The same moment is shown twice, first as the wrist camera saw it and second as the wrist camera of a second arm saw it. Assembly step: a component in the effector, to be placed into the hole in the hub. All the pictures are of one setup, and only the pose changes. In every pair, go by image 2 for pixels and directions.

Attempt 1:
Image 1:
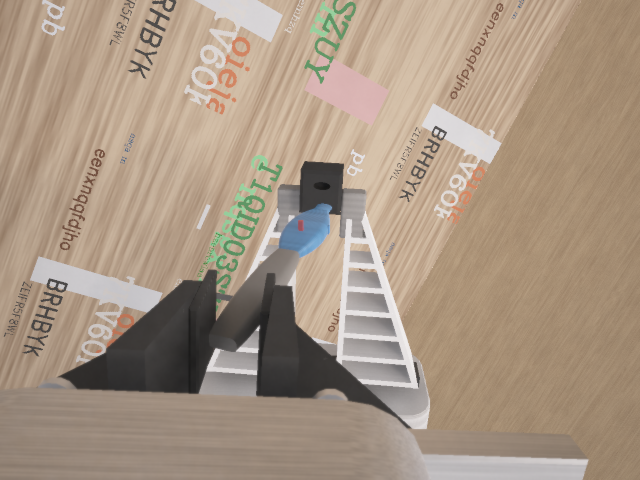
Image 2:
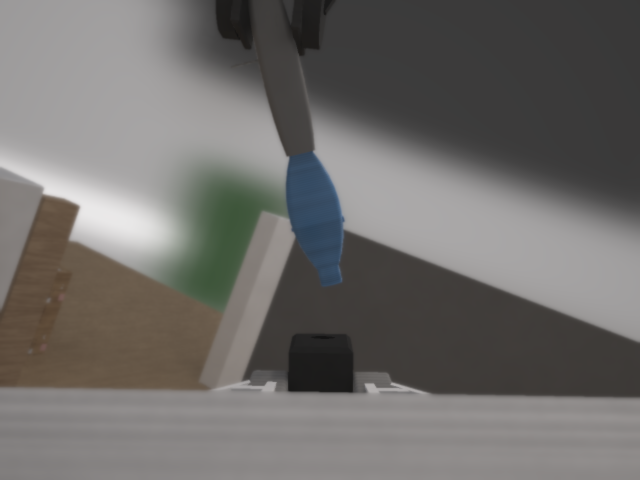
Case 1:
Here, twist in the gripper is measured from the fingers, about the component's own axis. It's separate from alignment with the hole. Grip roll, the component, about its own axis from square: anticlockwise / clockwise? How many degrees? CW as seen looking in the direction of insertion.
anticlockwise, 7 deg
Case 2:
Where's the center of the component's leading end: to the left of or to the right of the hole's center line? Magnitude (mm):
right, 2 mm
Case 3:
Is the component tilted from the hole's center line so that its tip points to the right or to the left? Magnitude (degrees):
right, 14 deg
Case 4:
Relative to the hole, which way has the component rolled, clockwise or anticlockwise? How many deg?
anticlockwise, 2 deg
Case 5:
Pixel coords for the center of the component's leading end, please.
(331,283)
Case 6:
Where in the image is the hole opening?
(322,337)
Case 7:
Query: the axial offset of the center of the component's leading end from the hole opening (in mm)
15 mm

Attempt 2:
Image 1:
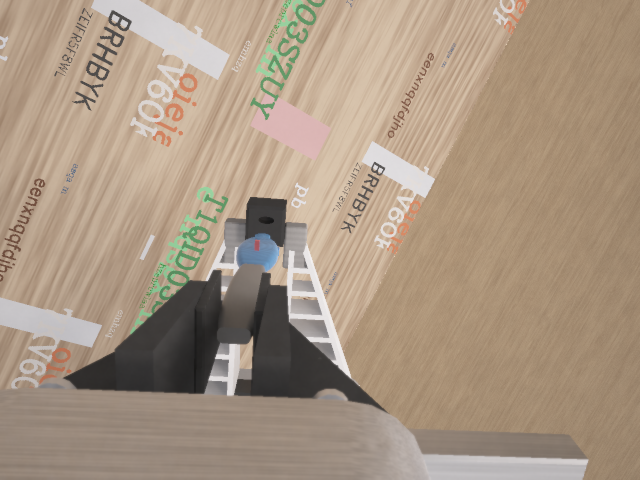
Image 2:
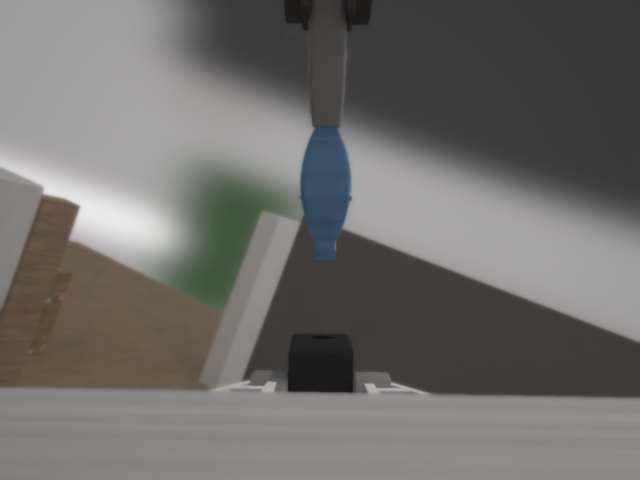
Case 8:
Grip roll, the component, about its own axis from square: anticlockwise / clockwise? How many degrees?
0 deg
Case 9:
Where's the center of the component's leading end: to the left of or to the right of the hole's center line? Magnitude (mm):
0 mm
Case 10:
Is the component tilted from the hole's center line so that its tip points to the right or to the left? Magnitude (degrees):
0 deg
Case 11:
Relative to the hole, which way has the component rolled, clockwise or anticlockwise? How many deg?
0 deg
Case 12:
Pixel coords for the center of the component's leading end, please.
(324,259)
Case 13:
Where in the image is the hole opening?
(322,337)
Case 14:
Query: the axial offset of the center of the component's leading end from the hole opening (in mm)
21 mm

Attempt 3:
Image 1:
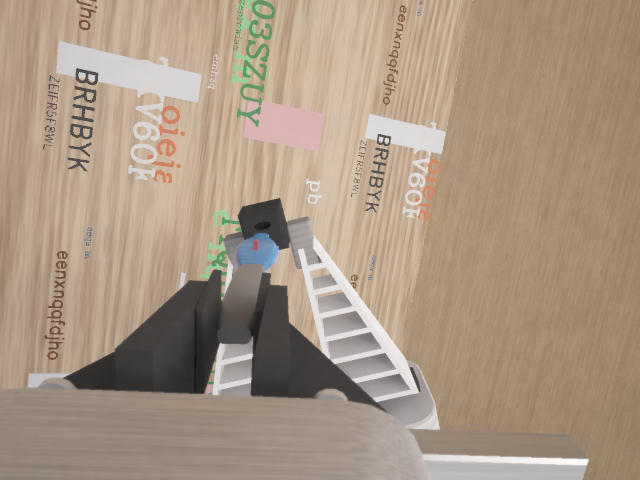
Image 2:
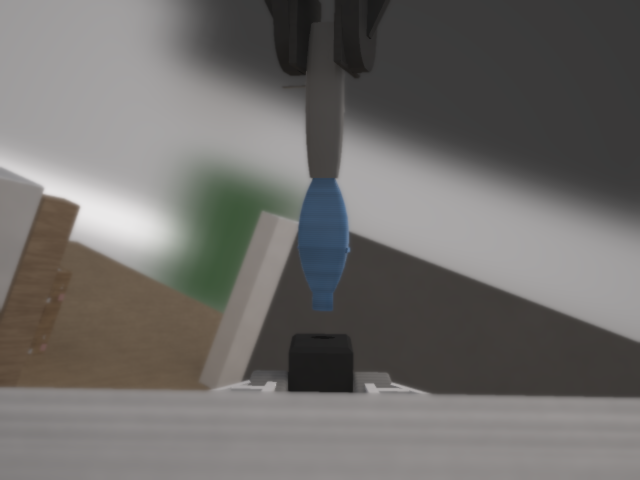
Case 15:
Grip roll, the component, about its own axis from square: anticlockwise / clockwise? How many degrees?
anticlockwise, 3 deg
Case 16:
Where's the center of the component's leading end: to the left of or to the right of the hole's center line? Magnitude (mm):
0 mm
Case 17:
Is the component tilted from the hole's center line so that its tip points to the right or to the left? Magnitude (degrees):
0 deg
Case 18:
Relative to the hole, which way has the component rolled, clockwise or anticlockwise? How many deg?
clockwise, 15 deg
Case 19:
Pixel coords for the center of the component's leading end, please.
(322,310)
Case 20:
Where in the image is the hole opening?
(322,337)
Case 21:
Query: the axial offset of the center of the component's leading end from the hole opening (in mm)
8 mm

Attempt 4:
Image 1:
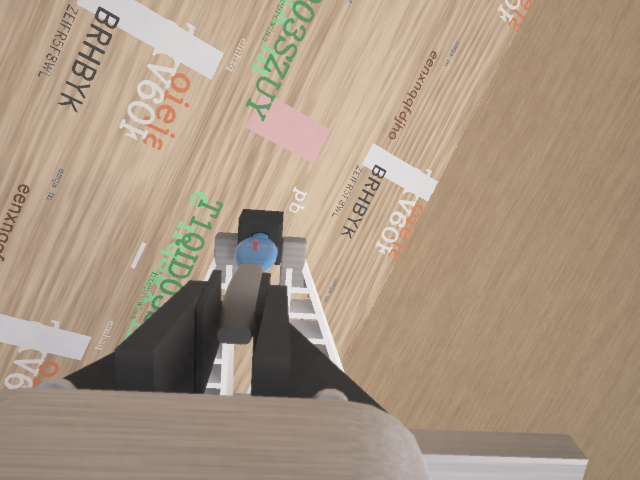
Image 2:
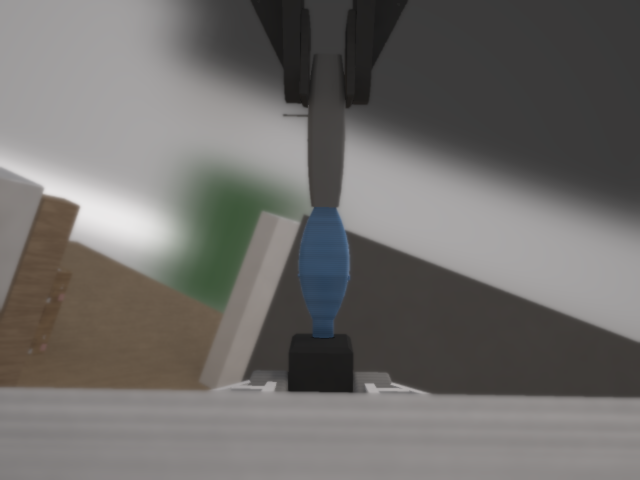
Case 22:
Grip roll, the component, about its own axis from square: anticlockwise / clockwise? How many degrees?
0 deg
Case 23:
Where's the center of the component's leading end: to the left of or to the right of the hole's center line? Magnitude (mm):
0 mm
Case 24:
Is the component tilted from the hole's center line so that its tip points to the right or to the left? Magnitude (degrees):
0 deg
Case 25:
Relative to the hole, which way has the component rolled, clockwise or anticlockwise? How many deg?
0 deg
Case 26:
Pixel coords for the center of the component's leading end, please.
(322,336)
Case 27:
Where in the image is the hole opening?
(322,337)
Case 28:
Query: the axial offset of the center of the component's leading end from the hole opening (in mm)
0 mm
